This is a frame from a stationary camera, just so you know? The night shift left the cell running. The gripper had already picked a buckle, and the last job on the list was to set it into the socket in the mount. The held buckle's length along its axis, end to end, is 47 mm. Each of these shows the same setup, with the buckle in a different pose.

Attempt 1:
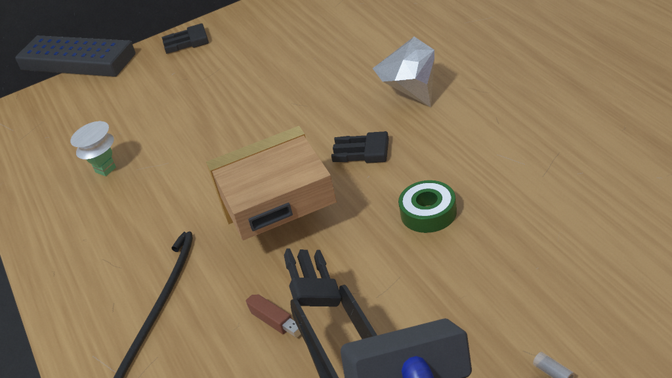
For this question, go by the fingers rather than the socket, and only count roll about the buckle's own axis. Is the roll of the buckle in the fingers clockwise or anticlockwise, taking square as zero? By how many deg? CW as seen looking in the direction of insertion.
17° clockwise
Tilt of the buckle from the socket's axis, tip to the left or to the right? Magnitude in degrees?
8° right
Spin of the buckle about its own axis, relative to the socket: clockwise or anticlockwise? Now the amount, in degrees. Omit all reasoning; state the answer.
28° clockwise
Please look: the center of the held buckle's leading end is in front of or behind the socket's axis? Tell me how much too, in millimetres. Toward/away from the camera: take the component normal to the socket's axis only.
2.1 mm in front
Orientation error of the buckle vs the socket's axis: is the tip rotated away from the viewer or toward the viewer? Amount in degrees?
2° toward
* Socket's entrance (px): (271, 217)

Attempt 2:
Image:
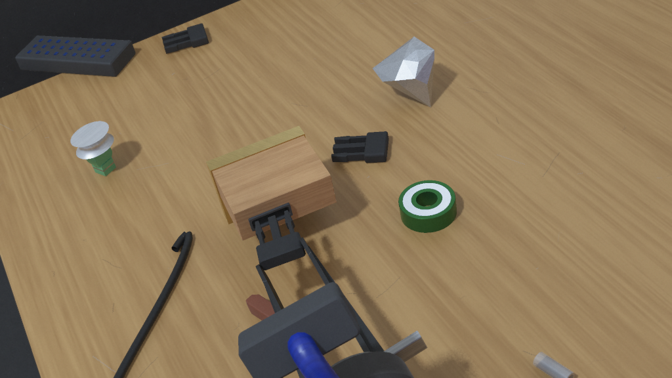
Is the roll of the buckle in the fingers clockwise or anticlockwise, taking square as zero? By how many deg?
8° clockwise
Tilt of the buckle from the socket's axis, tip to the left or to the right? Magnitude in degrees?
9° right
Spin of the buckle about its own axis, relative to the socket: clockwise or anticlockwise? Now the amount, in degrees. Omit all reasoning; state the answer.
5° anticlockwise
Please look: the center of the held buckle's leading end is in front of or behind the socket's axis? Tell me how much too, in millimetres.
5.7 mm in front
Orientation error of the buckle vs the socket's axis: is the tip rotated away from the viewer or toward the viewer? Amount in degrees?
6° away
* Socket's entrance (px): (271, 217)

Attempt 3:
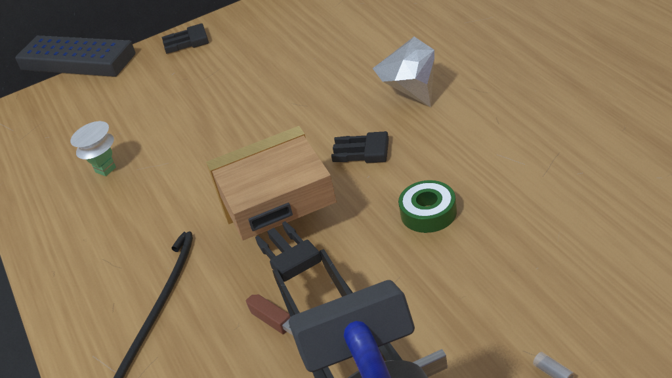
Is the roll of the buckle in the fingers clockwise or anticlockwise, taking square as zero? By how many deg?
0°
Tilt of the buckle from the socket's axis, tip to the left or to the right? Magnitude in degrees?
9° left
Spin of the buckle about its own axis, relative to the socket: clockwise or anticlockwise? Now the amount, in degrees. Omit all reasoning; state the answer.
0°
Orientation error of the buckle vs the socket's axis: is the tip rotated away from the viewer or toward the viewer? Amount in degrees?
0°
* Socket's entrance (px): (271, 217)

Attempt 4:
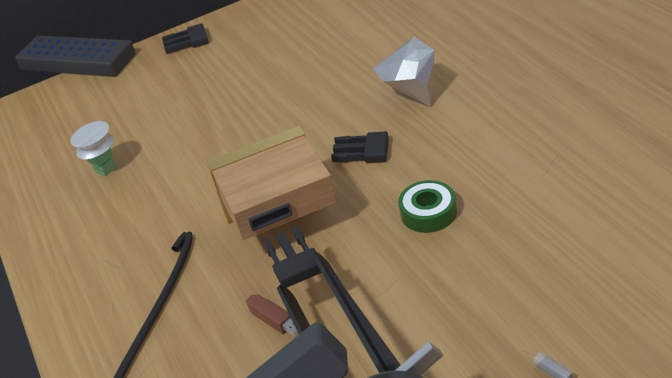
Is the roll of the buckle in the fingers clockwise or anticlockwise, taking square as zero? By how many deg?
28° clockwise
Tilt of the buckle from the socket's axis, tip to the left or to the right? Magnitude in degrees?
0°
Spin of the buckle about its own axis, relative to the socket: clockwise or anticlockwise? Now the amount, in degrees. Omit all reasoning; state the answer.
0°
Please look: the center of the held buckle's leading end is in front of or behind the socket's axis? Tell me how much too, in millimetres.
0.4 mm in front
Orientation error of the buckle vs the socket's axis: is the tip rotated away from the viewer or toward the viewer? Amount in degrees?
0°
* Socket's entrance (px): (271, 217)

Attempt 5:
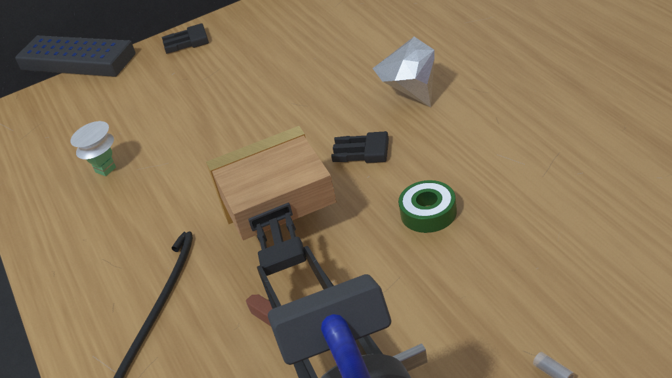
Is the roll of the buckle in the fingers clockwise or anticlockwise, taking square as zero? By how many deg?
8° anticlockwise
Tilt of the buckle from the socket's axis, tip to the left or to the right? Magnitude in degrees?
11° right
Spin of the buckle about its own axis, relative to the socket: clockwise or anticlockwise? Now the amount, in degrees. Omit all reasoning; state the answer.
8° anticlockwise
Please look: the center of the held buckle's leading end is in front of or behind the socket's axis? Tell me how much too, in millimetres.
0.5 mm behind
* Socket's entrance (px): (271, 217)

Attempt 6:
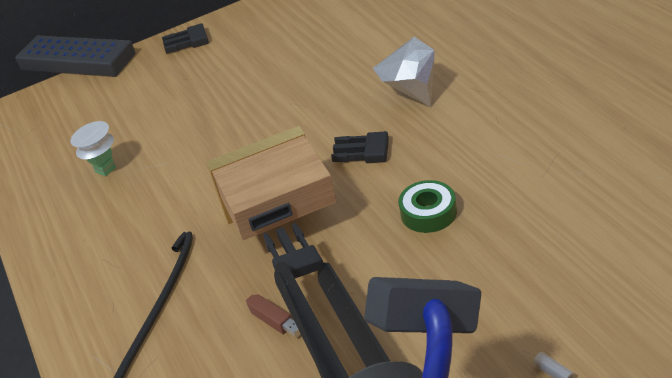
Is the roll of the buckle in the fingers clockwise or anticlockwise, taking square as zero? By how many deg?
25° anticlockwise
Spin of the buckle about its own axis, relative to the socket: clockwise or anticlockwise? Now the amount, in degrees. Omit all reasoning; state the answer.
5° clockwise
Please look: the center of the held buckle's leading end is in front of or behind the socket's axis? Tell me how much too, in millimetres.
5.8 mm behind
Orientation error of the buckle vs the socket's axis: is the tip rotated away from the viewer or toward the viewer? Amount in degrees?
0°
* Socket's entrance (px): (271, 217)

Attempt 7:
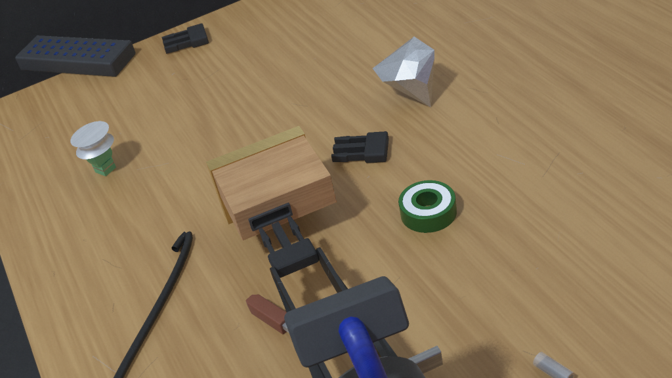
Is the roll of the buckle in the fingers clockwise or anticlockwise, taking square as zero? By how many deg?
0°
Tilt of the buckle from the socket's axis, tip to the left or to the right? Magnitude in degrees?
0°
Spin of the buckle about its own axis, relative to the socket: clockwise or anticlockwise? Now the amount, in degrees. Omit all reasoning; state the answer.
0°
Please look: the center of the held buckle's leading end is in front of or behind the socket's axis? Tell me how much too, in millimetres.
0.0 mm
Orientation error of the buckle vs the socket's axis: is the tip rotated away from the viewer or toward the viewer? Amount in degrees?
0°
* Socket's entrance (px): (271, 217)

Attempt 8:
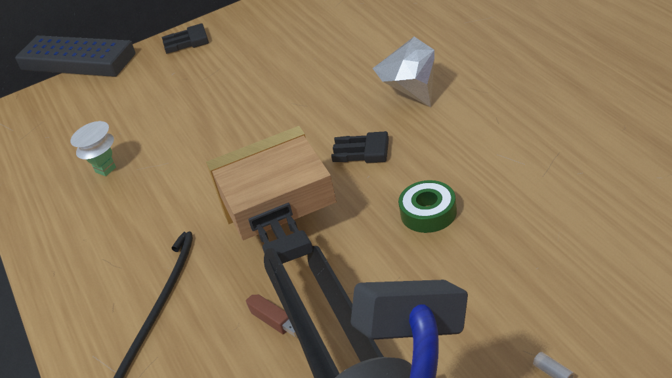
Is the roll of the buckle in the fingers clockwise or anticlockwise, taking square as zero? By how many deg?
24° anticlockwise
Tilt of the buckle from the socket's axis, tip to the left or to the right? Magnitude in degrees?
0°
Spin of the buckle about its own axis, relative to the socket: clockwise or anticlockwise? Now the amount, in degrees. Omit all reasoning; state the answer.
1° clockwise
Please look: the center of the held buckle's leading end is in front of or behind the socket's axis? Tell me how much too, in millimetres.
2.4 mm behind
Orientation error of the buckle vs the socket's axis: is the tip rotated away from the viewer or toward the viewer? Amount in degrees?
10° away
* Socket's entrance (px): (271, 217)
